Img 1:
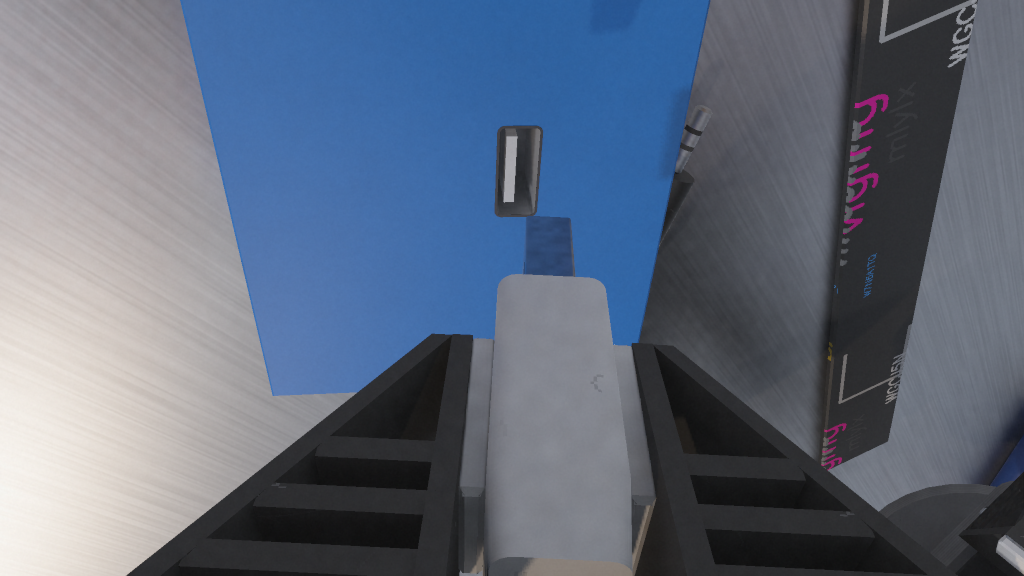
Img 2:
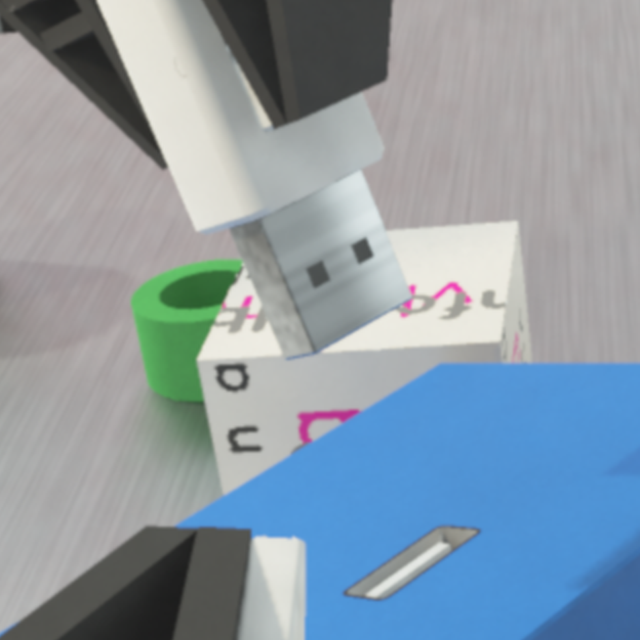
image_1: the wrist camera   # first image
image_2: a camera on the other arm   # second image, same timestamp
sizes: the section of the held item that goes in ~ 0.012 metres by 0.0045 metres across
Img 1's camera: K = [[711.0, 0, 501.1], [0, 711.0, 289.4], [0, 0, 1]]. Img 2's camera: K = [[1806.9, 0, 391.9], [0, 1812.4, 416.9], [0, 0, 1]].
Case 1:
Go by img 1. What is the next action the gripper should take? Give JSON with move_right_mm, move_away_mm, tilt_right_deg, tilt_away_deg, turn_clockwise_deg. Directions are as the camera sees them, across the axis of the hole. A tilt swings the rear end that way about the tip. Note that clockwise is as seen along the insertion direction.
{"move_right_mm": -0.6, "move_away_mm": 0.9, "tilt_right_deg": 7, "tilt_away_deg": 2, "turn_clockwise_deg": 0}
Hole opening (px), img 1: (517, 173)
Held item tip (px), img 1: (544, 263)
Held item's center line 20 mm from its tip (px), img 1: (547, 405)
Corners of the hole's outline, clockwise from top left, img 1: (500, 128), (540, 128), (534, 214), (496, 215)
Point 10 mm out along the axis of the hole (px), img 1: (527, 214)
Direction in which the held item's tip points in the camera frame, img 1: [0.03, -0.62, 0.79]
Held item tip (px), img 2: (350, 329)
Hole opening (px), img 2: (412, 561)
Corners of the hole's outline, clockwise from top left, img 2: (343, 593), (439, 526), (480, 530), (383, 599)
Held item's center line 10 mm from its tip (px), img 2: (303, 218)
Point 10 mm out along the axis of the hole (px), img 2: (378, 457)
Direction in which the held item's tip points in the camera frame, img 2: [0.38, 0.90, 0.21]
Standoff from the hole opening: 21.4 mm
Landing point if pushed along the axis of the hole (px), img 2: (423, 556)
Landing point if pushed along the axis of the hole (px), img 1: (521, 165)
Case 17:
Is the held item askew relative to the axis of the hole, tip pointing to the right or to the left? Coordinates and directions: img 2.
Right
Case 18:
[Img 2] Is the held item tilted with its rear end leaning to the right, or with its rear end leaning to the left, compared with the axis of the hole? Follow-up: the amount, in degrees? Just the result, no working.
5° left
